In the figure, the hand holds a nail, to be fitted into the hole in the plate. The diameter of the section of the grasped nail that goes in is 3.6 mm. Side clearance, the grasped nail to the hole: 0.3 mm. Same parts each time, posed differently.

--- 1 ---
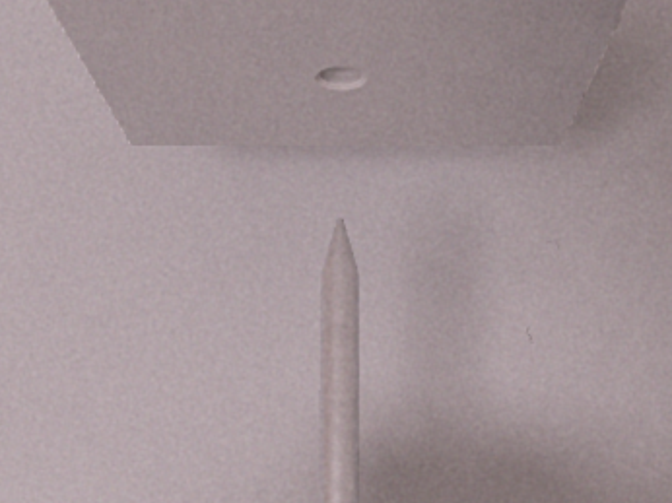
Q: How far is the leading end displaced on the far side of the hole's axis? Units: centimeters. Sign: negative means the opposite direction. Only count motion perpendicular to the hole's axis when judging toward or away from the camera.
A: 0.00
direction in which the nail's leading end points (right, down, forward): [0.00, -0.99, 0.17]

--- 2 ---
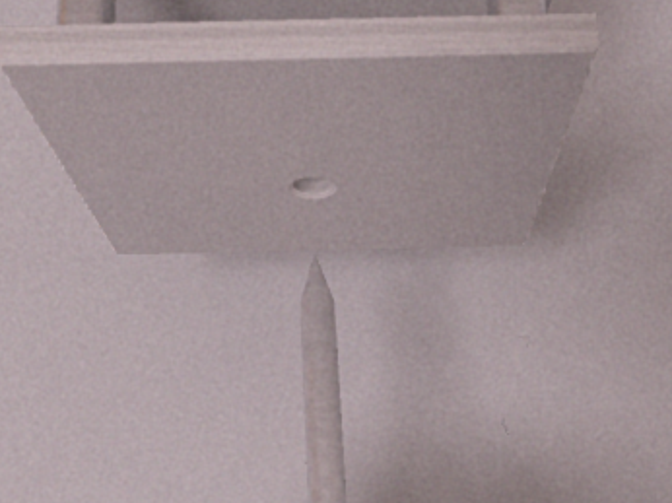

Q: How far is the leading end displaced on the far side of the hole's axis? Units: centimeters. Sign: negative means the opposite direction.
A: +0.26
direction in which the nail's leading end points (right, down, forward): [-0.07, -0.90, 0.43]

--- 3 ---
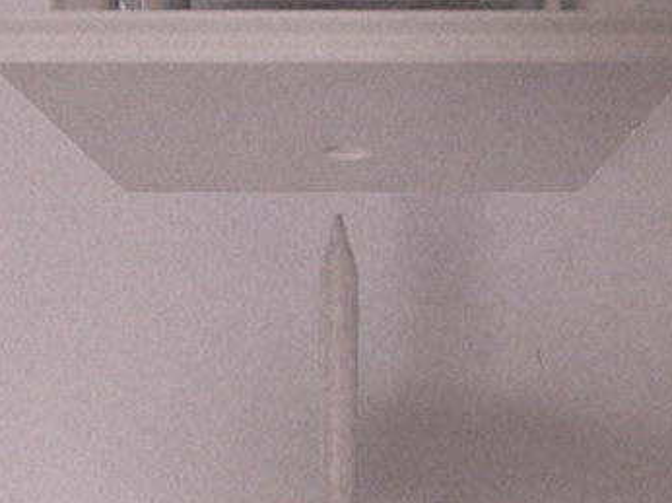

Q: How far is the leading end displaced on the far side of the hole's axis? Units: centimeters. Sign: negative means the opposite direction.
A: +0.21
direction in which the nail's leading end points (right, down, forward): [0.00, -0.99, 0.12]

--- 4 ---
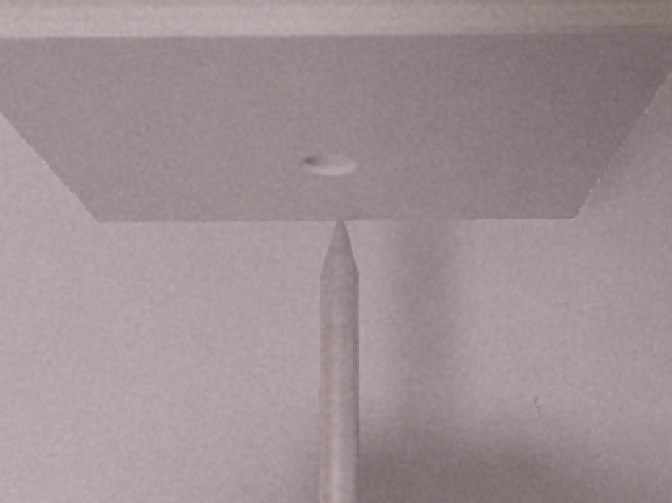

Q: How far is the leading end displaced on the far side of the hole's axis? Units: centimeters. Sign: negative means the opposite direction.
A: +0.91
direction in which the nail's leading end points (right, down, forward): [0.00, -0.99, 0.17]

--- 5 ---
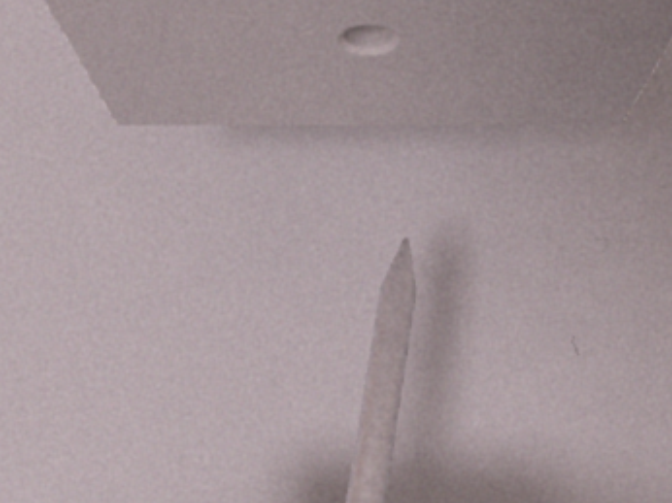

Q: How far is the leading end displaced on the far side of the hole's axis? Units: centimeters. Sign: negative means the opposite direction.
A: +2.13
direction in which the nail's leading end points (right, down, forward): [0.15, -0.95, 0.29]

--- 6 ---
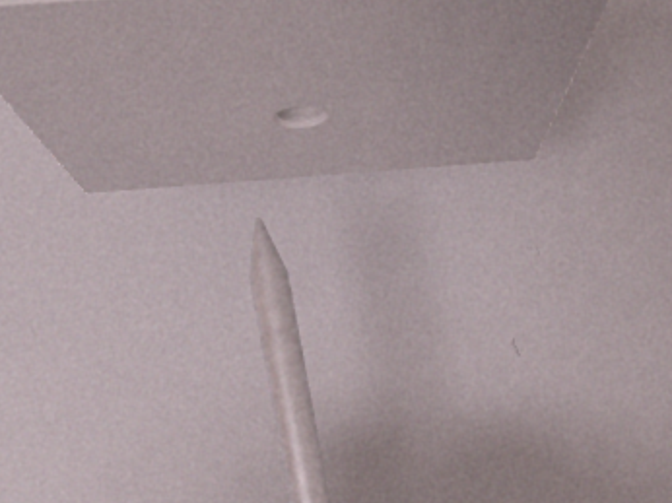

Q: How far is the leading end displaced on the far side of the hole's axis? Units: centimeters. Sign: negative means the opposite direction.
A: +0.11
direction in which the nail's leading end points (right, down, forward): [-0.19, -0.98, 0.08]

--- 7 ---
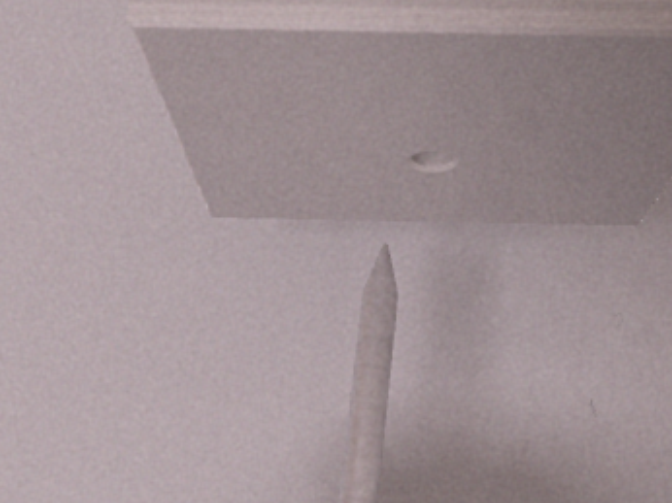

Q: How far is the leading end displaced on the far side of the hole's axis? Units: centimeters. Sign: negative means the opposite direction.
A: +0.47
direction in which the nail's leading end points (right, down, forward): [0.10, -0.93, 0.35]

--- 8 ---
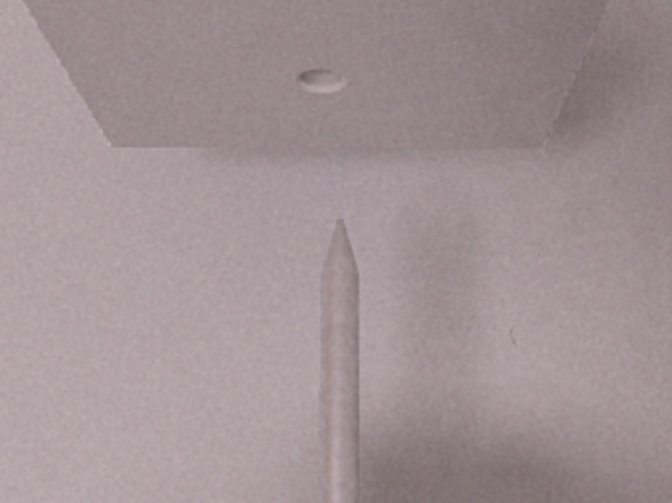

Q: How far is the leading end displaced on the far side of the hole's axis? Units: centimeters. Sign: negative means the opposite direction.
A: +0.02
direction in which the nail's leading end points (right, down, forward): [0.00, -0.99, 0.17]
